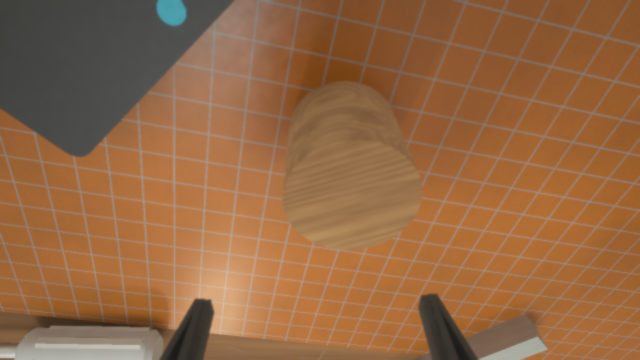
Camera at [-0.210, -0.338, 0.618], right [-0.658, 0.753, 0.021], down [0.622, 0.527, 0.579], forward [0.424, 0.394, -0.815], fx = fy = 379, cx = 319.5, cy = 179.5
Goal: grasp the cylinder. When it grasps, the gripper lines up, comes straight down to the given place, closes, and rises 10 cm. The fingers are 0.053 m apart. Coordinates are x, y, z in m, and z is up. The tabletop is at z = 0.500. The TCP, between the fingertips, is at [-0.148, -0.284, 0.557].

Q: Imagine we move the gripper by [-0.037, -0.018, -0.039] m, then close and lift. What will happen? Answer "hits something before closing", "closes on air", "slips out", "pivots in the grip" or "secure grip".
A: slips out

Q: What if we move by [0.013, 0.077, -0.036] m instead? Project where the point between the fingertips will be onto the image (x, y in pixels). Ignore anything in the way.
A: [430, 318]

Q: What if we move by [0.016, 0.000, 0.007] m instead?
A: [276, 354]
